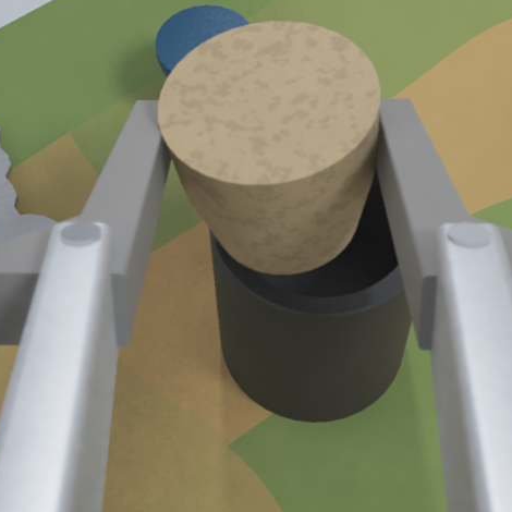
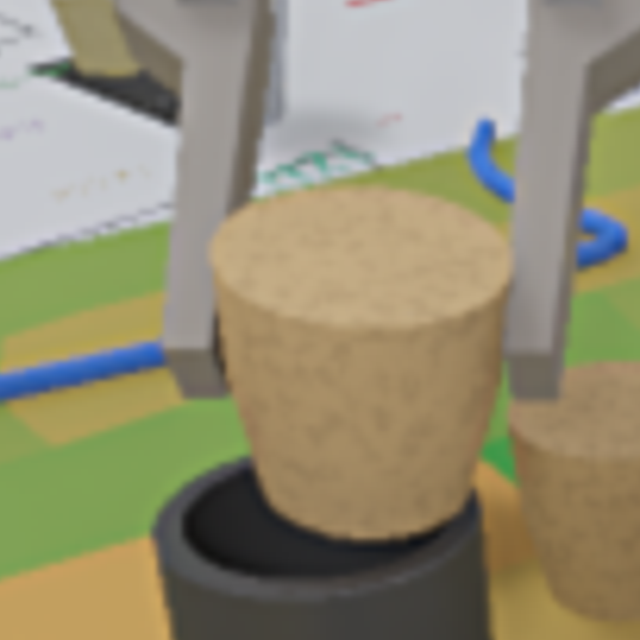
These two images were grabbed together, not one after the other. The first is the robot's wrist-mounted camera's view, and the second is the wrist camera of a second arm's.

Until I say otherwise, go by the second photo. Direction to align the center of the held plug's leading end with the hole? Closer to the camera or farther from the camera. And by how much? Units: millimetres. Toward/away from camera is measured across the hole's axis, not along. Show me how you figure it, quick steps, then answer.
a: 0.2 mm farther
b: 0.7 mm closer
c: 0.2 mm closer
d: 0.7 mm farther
The second photo: leading end at (367, 480), hole at (318, 513)
The first photo: leading end at (286, 214), hole at (320, 214)
Let g be the gap along the axis, d the offset away from the second photo's camera, and s the offset to the right in the second photo
s ≈ 6.1 mm
In the second photo it looks 3.2 mm out along the axis: 0.89 g + 0.46 d - 0.01 s = 3.2
In the first photo it looks -0.4 mm out along the axis: 0.54 g - 0.8 d - 0.26 s = -0.4
Solving: g = 3.3 mm, d = 0.7 mm
Answer: b
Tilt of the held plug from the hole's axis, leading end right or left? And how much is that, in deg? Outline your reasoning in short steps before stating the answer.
Leading end at (367, 480)
20 mm back along its center line: (364, 324)
If it were straight, that would be at (347, 316)
The difference has a component of 15.9 px right
At about 9.13 px/mm, that's 15.9 / 9.13 = 1.7 mm
Its top leans asin(1.7 / 20) = 5° that way, so its leading end points left
Answer: 5° left
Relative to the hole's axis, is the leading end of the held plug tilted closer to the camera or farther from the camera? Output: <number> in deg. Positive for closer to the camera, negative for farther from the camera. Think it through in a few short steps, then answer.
If it were straight, the held plug would be seen about 63° from end-on
It's seen about 58° from end-on
Its top leans 63 - 58 = 5° closer to the camera, so its leading end points farther from the camera
Answer: -5
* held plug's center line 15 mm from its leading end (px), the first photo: (276, 156)
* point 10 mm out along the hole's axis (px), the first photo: (322, 181)
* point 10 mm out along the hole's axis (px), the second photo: (307, 434)
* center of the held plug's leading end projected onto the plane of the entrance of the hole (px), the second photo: (370, 505)
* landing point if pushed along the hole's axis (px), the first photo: (286, 224)
